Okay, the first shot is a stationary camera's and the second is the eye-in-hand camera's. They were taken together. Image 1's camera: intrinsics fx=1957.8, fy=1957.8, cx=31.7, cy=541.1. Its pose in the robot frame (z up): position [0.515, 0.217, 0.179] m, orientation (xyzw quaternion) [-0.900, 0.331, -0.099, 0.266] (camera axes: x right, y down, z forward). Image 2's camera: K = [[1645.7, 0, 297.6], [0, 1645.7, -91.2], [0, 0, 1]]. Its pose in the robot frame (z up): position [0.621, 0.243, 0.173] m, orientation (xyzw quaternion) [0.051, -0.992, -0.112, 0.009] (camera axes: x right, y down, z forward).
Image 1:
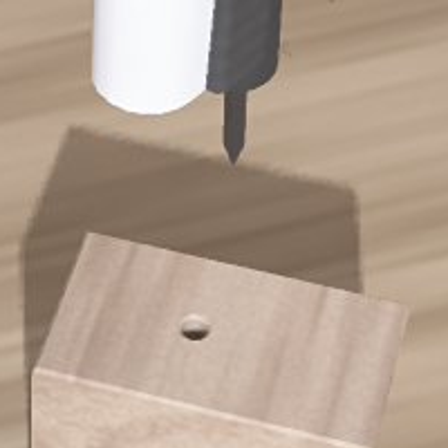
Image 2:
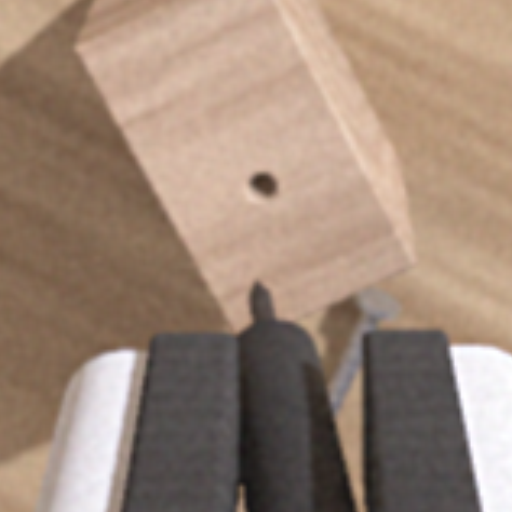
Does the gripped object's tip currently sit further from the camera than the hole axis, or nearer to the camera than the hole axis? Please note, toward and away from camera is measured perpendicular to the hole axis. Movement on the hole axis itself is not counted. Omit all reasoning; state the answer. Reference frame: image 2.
Nearer
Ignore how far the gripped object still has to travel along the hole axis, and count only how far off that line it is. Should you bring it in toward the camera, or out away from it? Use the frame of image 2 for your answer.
Out away from it
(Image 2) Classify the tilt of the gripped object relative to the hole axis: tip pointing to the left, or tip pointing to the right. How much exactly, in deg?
6° left
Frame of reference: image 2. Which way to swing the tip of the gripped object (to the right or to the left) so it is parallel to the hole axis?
Right
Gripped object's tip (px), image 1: (233, 163)
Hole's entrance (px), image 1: (194, 327)
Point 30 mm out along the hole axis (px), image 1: (216, 131)
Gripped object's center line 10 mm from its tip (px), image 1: (235, 94)
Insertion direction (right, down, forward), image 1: [0.00, 0.54, 0.84]
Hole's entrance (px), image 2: (261, 187)
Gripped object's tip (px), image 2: (256, 281)
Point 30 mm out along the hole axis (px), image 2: (256, 321)
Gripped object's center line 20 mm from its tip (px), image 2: (278, 396)
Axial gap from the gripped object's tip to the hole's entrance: 27.3 mm
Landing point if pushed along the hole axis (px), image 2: (261, 166)
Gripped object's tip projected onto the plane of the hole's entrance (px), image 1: (211, 339)
